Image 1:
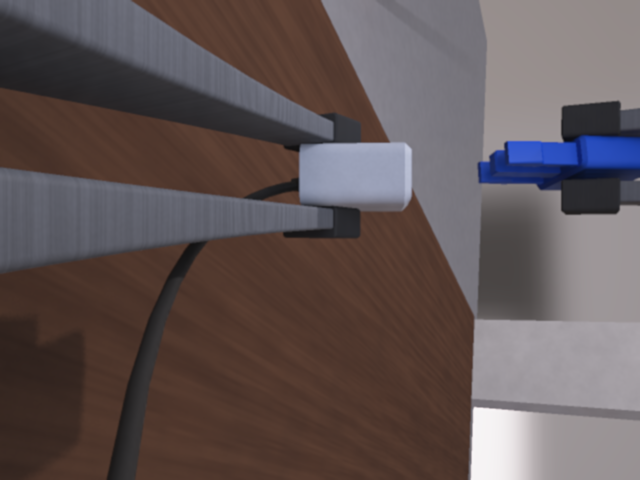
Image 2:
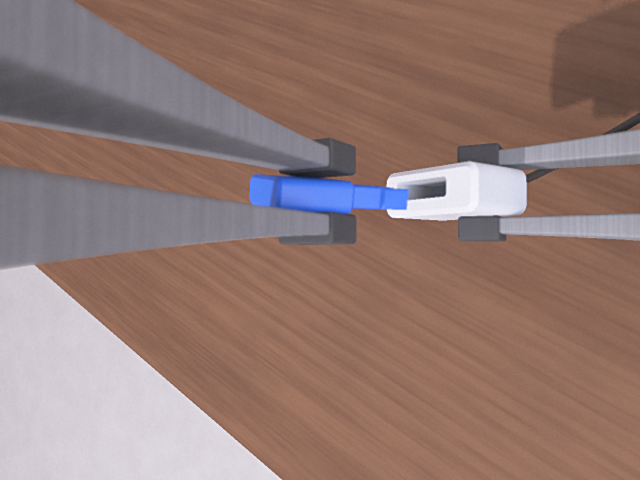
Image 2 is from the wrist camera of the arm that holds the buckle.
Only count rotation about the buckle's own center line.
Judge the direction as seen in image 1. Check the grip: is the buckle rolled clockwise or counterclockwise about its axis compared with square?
counterclockwise

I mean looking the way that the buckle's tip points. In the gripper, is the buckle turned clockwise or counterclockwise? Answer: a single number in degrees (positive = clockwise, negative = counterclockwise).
+10

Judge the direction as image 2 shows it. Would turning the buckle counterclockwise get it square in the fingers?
yes

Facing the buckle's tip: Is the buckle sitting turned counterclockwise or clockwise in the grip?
counterclockwise
